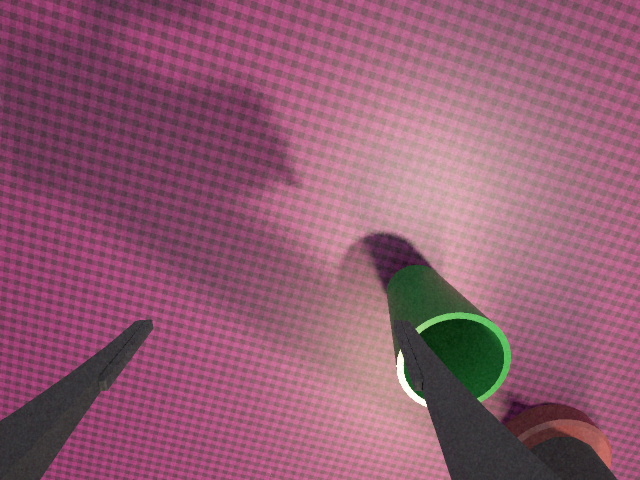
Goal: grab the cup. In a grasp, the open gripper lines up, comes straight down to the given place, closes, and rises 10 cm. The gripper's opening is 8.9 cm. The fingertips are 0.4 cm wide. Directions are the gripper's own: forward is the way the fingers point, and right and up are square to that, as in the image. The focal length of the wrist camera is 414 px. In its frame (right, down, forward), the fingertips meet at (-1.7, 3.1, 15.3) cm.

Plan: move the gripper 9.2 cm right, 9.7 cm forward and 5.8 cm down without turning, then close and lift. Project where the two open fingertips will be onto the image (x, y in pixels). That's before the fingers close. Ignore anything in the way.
(366, 329) and (505, 329)

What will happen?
It's held firmly, and lifts cleanly.
